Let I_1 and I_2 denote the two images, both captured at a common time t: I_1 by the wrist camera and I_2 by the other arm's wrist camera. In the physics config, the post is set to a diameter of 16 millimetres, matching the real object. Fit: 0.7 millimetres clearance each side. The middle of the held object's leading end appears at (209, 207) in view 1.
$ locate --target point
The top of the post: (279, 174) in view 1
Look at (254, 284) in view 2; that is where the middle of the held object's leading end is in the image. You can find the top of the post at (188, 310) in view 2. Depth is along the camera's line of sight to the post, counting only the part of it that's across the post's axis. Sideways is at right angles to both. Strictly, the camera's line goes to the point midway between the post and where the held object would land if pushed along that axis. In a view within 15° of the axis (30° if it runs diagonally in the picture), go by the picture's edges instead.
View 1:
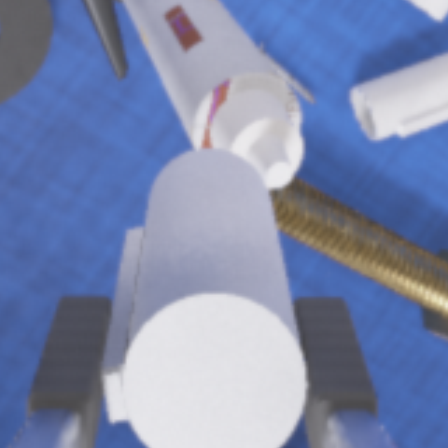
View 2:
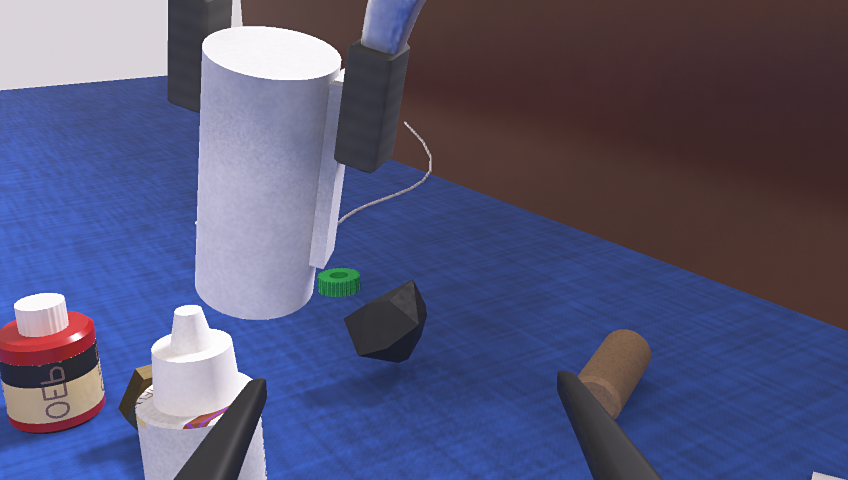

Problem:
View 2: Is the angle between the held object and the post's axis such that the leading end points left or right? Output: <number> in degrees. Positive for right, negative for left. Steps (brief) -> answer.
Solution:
Leading end at (254, 284)
30 mm back along its center line: (266, 128)
If it were straight, that would be at (239, 111)
The difference has a component of 22.6 px right
At about 6.44 px/mm, that's 22.6 / 6.44 = 3.5 mm
Its back end leans asin(3.5 / 30) = 7° that way, so its leading end points left
So: -7

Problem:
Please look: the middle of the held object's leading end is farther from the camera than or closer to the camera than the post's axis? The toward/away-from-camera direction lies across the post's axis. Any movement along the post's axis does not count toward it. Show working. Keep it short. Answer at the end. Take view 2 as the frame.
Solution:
View 2: leading end at (254, 284), post at (188, 310)
View 1: leading end at (209, 207), post at (279, 174)
Let g be the gap along the axis, d the offset away from view 2's camera, and s the offset to the right in view 2
s ≈ 11.9 mm
In view 2 it looks 3.0 mm out along the axis: 0.93 g + 0.38 d - 0.01 s = 3.0
In view 1 it looks -2.1 mm out along the axis: 0.61 g + 0.79 d + 0.05 s = -2.1
Solving: g = 6.9 mm, d = -8.8 mm
So: closer

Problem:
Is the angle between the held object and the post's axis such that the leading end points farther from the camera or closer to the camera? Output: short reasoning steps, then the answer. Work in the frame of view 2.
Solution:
If it were straight, the held object would be seen about 69° from end-on
It's seen about 53° from end-on
Its back end leans 69 - 53 = 16° closer to the camera, so its leading end points farther from the camera
So: farther
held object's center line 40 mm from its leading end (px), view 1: (214, 369)
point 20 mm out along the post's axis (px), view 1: (325, 246)
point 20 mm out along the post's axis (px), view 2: (176, 204)
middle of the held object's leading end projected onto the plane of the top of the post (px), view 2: (258, 321)
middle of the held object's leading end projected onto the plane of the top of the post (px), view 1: (198, 183)

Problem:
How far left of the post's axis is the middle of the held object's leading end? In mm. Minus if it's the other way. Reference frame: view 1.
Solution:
+13.0

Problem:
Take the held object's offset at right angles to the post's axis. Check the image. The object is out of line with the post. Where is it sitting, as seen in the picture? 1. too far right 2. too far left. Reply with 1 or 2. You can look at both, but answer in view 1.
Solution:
2
